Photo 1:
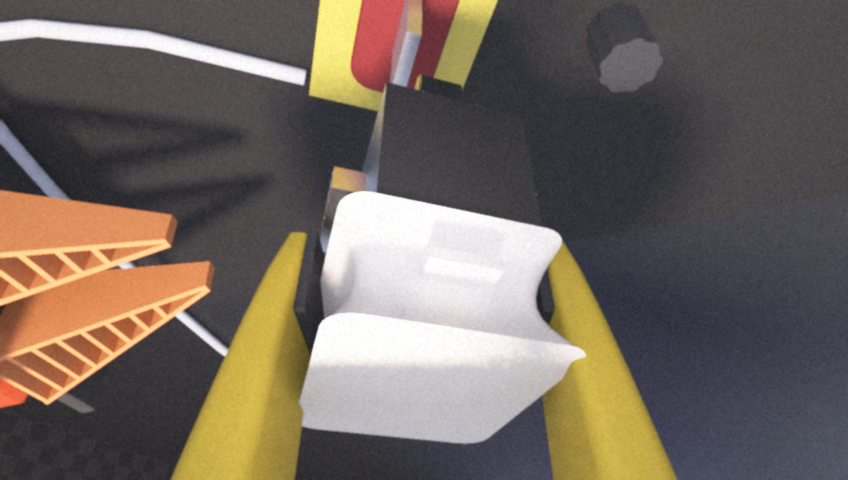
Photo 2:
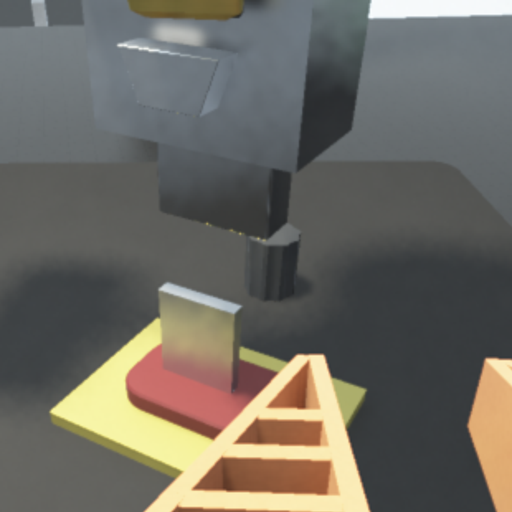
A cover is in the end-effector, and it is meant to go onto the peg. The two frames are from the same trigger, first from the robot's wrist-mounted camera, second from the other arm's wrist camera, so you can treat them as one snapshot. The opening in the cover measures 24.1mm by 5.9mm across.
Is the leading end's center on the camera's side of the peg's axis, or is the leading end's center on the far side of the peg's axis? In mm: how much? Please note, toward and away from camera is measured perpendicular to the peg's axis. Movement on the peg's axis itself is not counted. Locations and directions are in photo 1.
Far side, 4 mm
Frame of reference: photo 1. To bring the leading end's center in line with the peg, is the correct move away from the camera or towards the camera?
Towards
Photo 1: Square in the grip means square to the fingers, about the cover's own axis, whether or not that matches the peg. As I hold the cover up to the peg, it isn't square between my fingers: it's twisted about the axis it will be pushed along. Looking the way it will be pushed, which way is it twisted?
Clockwise
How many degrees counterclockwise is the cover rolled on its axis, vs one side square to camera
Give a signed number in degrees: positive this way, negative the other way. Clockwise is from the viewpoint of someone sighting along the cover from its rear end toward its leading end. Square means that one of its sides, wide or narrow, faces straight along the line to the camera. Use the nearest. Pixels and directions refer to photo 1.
-16
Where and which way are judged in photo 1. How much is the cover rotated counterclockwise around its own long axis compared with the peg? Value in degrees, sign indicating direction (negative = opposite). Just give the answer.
-1
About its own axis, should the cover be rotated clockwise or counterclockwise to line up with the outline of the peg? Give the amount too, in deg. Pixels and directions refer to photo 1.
Counterclockwise, 1 deg
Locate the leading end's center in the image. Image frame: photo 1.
(424, 125)
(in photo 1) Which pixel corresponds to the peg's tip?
(404, 68)
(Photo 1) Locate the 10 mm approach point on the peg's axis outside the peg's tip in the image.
(402, 89)
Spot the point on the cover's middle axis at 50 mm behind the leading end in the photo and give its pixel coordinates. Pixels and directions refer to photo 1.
(422, 282)
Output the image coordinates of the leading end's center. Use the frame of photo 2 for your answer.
(222, 217)
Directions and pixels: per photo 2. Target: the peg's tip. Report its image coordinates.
(199, 297)
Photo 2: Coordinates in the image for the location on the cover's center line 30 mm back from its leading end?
(225, 80)
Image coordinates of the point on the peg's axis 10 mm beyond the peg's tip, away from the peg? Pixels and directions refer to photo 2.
(199, 262)
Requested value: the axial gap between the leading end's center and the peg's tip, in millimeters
20 mm
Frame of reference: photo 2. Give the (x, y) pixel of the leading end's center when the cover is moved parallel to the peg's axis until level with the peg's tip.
(221, 288)
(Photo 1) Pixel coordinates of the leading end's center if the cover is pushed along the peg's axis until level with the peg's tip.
(424, 81)
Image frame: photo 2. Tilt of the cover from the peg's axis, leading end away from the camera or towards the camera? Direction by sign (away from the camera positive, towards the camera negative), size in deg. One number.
0
